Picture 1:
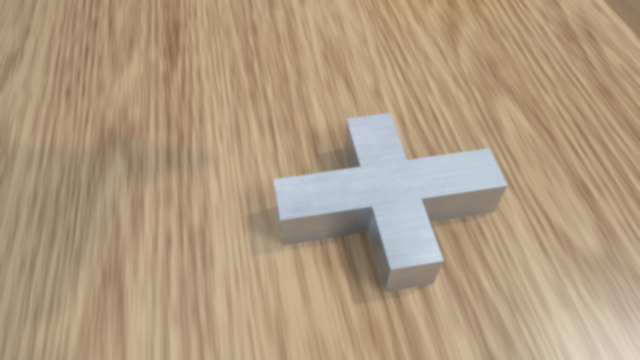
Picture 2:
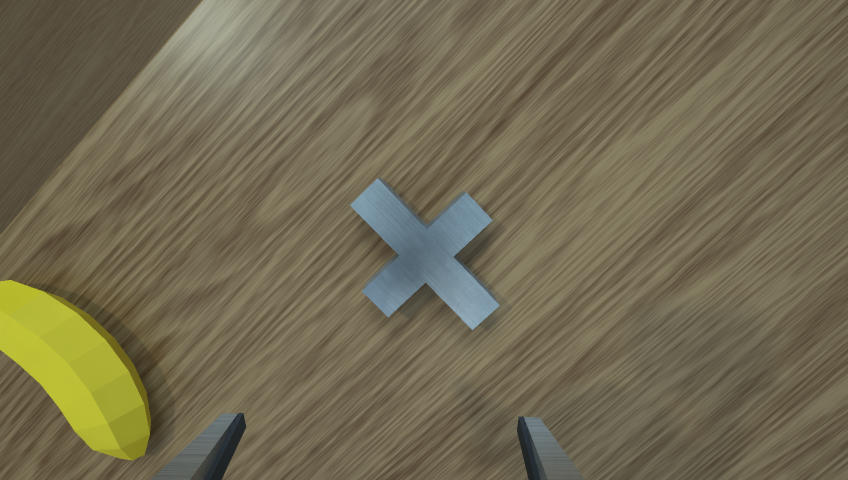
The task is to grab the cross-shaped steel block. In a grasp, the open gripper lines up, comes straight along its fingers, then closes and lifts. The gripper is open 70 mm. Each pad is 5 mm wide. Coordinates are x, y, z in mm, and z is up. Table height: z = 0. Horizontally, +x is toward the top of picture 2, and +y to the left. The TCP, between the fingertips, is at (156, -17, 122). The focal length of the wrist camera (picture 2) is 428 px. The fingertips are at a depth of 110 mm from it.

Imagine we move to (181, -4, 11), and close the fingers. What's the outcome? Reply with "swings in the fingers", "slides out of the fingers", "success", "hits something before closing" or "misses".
hits something before closing
